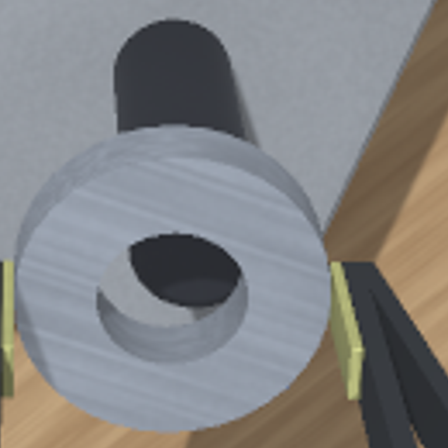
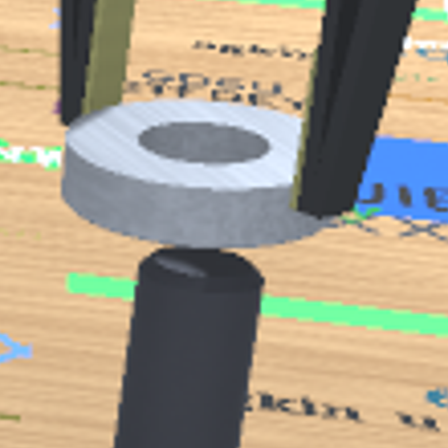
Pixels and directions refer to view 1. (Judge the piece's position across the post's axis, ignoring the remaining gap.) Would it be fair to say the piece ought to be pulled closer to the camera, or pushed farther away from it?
pushed
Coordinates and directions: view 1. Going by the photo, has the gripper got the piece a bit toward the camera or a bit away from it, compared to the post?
A bit toward the camera, 2 mm.
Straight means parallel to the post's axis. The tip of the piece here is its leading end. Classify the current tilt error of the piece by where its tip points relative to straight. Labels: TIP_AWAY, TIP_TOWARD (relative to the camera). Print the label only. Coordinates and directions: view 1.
TIP_TOWARD
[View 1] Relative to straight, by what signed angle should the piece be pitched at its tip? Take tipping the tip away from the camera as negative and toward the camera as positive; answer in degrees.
-4°
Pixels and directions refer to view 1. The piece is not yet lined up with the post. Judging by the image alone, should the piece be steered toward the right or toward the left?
Toward the right
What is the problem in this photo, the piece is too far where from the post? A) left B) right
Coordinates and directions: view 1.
A
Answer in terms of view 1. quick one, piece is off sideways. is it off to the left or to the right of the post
to the left
